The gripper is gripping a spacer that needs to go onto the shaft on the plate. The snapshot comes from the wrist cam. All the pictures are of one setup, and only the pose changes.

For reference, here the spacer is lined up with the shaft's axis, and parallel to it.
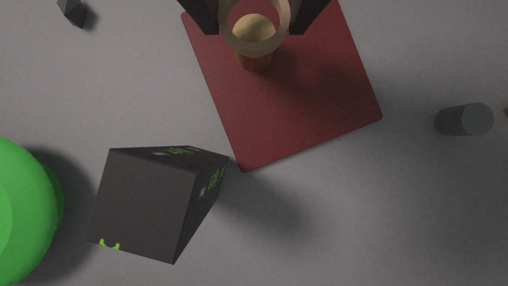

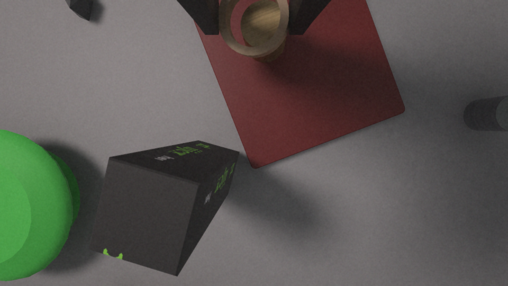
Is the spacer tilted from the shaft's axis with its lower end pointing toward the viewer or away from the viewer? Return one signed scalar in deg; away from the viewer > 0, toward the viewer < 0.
7
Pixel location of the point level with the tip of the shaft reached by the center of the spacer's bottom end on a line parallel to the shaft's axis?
[256, 25]
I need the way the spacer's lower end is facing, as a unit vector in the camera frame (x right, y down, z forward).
[0.20, -0.21, 0.96]

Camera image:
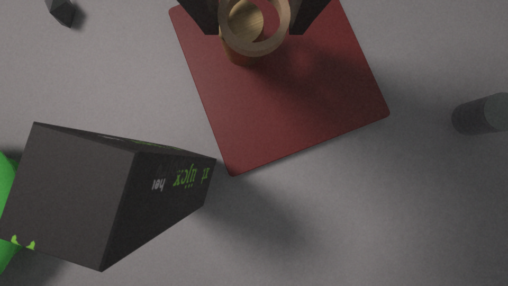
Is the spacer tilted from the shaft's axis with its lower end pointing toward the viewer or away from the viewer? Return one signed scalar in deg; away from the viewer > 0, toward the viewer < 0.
5
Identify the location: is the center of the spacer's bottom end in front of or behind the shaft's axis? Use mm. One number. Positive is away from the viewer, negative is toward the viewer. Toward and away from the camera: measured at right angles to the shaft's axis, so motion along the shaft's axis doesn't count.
-3.2
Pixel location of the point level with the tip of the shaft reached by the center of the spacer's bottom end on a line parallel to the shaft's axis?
[254, 25]
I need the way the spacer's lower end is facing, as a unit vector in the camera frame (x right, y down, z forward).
[0.00, 0.00, 1.00]

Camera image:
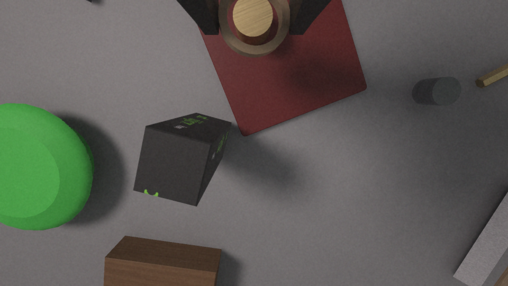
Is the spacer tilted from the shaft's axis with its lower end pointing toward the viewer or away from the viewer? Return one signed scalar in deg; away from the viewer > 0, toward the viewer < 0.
-2
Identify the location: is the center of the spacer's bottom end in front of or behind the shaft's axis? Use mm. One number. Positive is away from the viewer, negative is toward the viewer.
-12.9
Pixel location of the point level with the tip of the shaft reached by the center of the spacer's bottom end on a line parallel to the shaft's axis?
[253, 37]
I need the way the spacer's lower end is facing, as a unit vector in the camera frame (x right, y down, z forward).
[-0.13, -0.14, 0.98]

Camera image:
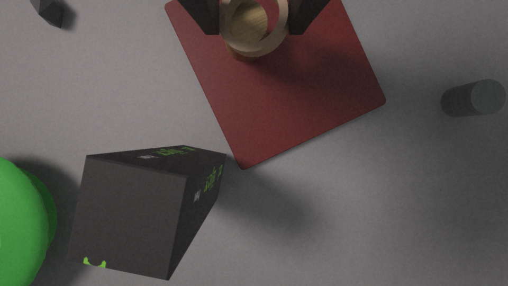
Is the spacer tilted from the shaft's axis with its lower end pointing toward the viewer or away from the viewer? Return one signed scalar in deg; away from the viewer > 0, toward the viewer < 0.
-1
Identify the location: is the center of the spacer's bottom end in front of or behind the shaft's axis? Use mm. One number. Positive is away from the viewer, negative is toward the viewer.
-2.5
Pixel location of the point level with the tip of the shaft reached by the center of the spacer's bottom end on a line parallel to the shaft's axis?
[255, 26]
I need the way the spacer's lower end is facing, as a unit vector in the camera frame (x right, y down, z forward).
[0.24, -0.02, 0.97]

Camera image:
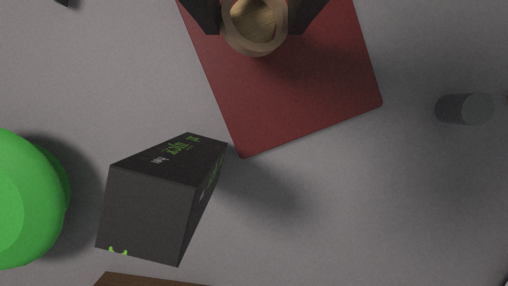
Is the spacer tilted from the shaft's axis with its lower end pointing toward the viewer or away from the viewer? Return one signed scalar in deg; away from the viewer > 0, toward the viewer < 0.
-8
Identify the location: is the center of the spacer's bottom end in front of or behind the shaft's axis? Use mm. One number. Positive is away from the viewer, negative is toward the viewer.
-2.6
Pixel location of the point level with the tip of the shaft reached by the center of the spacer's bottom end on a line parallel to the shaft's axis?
[252, 26]
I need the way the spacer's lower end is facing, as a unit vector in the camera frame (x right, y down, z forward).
[-0.32, -0.01, 0.95]

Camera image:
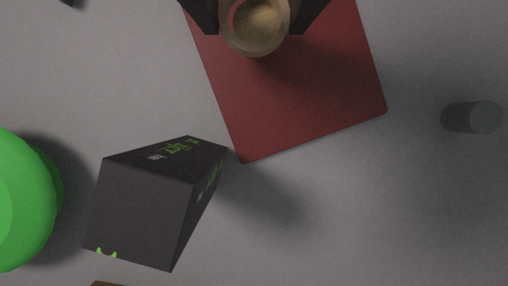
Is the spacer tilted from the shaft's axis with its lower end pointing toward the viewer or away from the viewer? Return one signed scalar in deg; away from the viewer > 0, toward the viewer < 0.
-4
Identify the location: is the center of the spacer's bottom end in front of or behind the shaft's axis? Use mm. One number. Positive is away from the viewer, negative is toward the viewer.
-1.7
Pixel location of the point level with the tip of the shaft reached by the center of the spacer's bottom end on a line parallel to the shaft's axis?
[253, 26]
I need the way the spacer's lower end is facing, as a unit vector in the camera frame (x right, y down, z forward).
[-0.08, -0.04, 1.00]

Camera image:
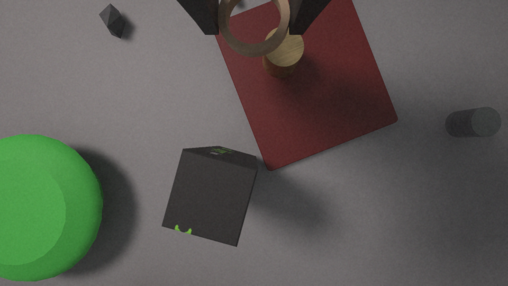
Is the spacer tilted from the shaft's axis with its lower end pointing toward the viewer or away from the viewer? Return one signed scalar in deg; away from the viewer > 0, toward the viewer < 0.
4
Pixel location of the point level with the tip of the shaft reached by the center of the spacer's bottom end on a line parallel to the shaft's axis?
[254, 45]
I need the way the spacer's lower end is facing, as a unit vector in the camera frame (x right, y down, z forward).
[0.11, -0.06, 0.99]
